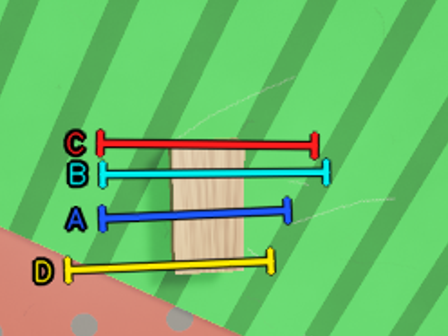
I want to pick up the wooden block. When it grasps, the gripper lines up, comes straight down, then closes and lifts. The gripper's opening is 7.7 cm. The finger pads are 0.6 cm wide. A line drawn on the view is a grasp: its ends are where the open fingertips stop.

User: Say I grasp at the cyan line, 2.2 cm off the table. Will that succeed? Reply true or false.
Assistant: false
